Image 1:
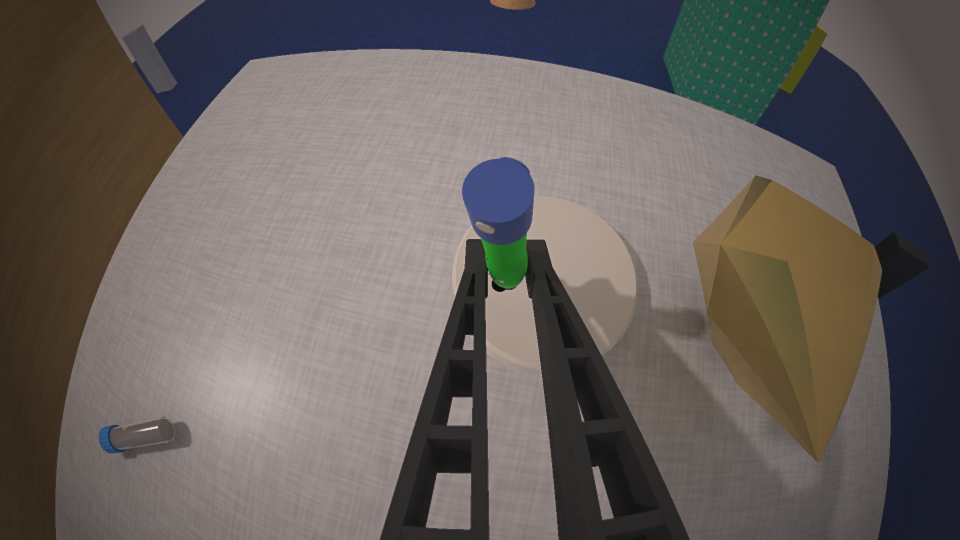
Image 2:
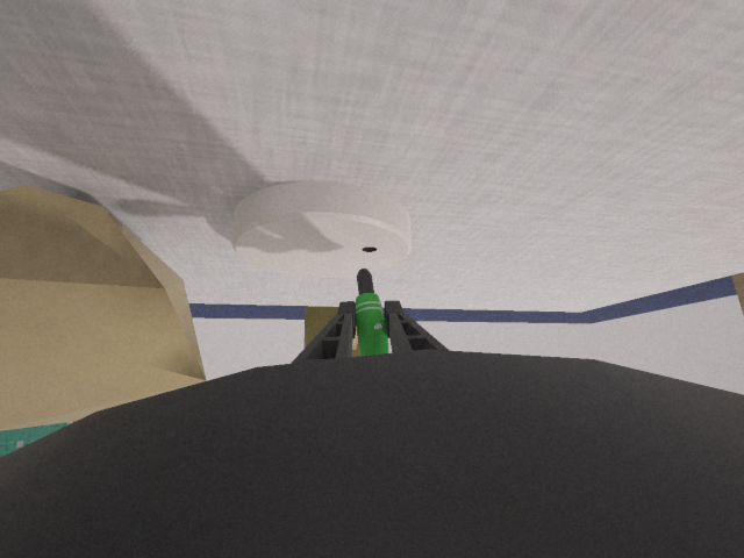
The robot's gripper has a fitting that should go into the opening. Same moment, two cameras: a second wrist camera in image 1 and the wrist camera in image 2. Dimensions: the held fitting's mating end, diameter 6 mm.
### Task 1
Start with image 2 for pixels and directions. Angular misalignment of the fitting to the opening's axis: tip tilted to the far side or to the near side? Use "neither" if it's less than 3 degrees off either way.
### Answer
Far side

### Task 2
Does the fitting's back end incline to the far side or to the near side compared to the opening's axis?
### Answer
Near side

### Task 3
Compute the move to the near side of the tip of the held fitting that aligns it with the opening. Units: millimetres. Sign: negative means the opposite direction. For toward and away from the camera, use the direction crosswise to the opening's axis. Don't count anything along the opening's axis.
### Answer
-4

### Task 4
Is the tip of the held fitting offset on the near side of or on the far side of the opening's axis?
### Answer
Near side

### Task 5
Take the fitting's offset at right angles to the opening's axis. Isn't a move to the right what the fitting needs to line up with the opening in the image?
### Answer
Yes

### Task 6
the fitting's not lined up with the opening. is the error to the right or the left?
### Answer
to the left

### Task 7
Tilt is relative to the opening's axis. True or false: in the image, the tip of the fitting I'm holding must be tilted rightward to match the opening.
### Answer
True

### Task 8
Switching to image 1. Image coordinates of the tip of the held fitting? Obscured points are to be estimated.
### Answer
(509,282)

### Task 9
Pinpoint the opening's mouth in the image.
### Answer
(499,284)

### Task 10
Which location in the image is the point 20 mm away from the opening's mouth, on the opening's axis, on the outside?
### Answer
(503,259)

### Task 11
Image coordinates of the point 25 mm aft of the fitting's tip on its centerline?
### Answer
(507,262)

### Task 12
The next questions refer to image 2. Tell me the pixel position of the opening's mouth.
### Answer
(369,249)

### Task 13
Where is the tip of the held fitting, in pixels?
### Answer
(363,270)

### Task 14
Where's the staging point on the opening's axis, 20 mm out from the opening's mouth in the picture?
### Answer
(370,297)

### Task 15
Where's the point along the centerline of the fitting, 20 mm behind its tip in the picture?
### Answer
(370,318)

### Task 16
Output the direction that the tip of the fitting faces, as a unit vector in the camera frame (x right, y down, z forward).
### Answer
[-0.13, -0.89, 0.44]

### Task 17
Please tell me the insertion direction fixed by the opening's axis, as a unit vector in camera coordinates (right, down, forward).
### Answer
[-0.02, -0.96, 0.27]

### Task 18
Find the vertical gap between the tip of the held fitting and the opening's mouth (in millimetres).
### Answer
10 mm

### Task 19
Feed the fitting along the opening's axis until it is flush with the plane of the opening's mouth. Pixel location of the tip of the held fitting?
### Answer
(362,246)

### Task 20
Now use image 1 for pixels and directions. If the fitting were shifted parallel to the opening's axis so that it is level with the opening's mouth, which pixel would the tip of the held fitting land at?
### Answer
(507,294)

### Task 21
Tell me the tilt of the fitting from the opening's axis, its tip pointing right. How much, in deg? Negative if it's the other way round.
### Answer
+4

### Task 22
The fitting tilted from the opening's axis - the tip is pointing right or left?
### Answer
Right

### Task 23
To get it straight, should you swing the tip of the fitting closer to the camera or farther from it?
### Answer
closer

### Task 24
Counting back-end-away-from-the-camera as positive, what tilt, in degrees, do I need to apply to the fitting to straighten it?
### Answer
11 degrees
